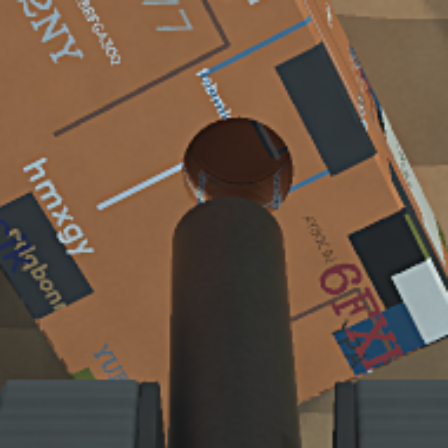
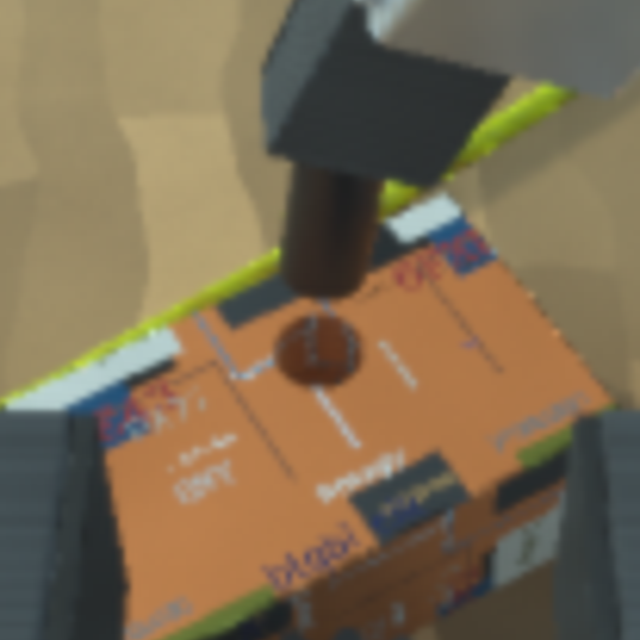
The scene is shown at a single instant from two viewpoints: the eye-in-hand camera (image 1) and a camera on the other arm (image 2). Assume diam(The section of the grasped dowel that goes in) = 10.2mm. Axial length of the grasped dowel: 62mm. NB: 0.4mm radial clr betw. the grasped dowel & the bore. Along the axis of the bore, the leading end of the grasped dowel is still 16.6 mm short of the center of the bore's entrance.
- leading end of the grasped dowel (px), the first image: (228, 246)
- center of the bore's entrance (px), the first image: (237, 171)
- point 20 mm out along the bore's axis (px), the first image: (231, 250)
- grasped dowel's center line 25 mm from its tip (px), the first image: (233, 414)
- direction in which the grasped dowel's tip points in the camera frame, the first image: [-0.04, -0.64, 0.77]
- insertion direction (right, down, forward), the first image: [0.00, -0.51, 0.86]
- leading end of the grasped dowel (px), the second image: (322, 267)
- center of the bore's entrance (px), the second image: (319, 351)
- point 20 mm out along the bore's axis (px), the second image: (312, 245)
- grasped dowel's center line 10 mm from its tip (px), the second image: (332, 205)
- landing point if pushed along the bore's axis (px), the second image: (327, 353)
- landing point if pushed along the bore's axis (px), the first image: (233, 181)
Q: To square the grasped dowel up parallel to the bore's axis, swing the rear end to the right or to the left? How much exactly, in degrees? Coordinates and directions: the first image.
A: left, 3.4°
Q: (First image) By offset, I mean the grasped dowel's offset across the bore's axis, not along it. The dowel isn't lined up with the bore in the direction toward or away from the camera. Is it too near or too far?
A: Too far
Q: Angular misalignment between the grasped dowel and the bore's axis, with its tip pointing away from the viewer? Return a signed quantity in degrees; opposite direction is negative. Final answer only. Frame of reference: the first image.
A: -8.4
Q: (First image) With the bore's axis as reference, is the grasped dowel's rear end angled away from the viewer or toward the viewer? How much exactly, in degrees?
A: away, 8.4°
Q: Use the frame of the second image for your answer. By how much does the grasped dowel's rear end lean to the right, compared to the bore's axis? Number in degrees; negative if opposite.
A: 8.6
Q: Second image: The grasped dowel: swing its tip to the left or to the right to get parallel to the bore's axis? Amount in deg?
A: right, 8.6°
